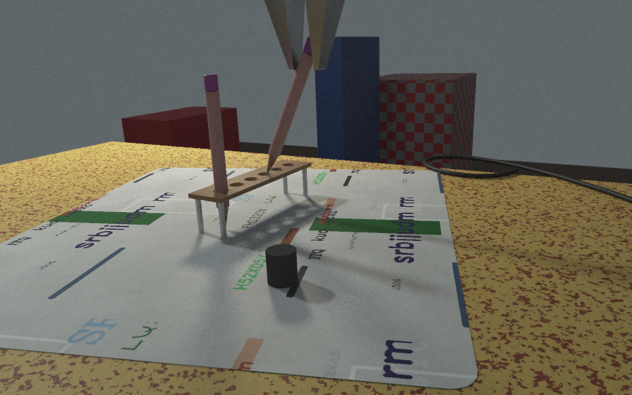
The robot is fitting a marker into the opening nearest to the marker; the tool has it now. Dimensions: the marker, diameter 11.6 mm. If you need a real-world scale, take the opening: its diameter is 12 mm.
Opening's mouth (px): (264, 173)
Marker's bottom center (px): (267, 172)
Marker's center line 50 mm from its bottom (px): (283, 127)
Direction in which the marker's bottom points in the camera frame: [-0.34, 0.82, 0.45]
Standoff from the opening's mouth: 0.16 cm
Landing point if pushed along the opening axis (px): (267, 174)
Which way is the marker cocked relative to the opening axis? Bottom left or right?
Left
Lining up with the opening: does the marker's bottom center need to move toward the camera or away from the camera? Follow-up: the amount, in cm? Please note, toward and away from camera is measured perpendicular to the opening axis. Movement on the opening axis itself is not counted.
Hard to tell from this view: somewhere between 0.10 cm toward and 1.70 cm away. I'd look again from closer, or from another side.
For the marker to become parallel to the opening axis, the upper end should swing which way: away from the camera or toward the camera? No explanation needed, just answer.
Away
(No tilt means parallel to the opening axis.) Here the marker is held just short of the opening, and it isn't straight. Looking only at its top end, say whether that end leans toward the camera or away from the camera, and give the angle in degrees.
Toward the camera, 15°
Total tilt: 25°
